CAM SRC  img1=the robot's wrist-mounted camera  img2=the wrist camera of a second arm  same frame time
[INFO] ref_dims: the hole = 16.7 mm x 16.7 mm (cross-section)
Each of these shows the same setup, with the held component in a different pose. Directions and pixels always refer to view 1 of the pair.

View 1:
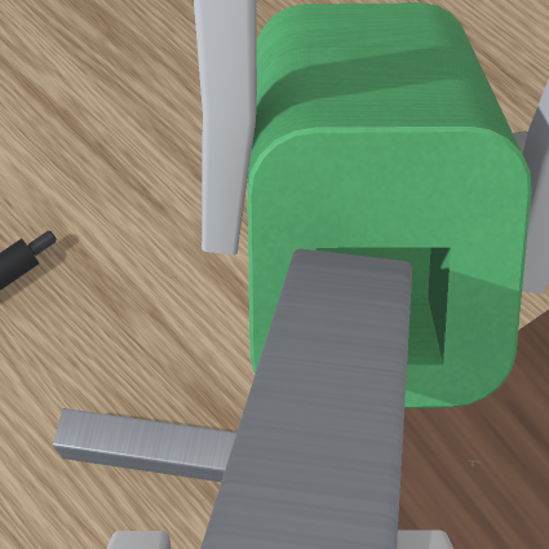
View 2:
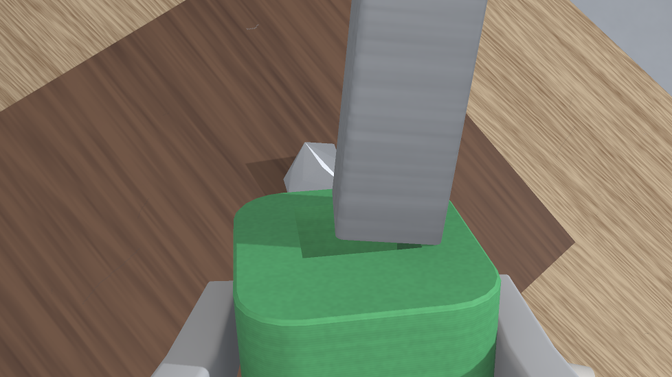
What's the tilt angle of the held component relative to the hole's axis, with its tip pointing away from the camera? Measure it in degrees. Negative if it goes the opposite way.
+6
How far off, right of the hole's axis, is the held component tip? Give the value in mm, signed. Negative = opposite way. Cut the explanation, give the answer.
-4
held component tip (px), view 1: [346, 310]
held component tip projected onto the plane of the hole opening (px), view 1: [345, 305]
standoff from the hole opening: 2 mm

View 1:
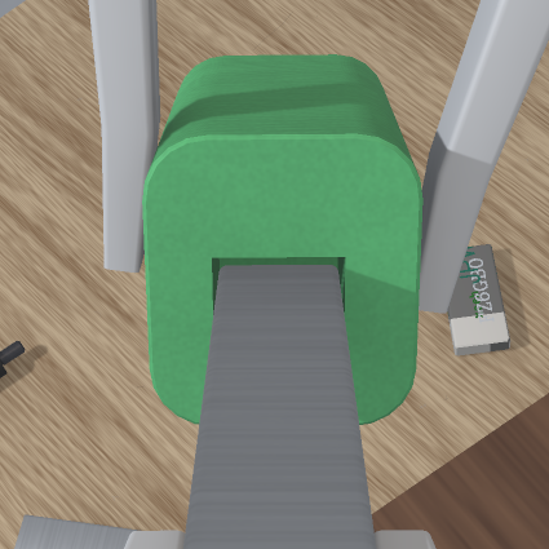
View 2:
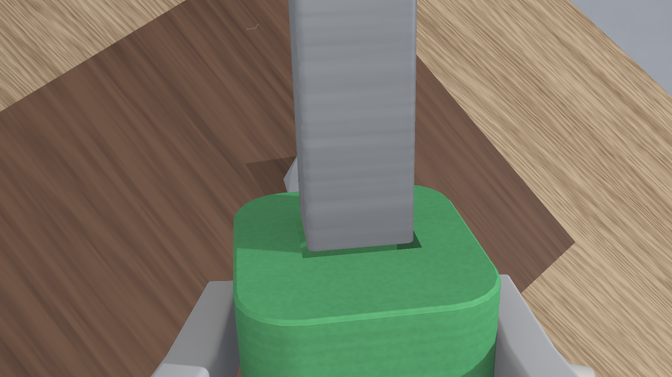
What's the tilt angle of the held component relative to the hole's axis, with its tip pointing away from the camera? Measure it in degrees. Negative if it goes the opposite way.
0
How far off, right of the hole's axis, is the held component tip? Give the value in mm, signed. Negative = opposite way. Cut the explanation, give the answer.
0
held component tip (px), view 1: [278, 321]
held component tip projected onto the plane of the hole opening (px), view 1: [278, 320]
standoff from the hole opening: 0 mm
